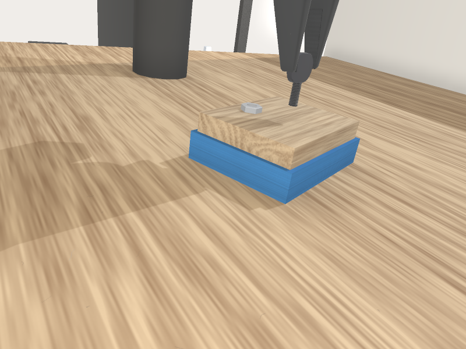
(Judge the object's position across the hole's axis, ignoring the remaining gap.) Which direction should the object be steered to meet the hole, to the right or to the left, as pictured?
It should be steered to the left.
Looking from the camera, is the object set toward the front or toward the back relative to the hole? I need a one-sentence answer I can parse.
It is set toward the front.
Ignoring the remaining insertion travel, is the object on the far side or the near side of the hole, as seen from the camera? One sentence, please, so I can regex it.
It is on the near side.
